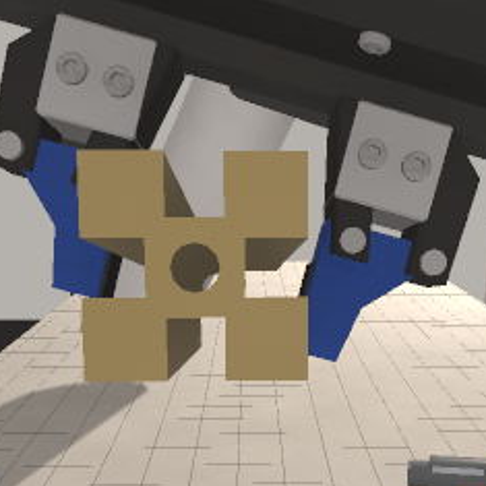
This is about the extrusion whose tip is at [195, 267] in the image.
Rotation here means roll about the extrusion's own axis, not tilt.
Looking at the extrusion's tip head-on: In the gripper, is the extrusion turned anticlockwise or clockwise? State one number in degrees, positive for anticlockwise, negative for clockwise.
+15
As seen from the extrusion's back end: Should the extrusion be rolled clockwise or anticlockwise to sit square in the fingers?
Anticlockwise
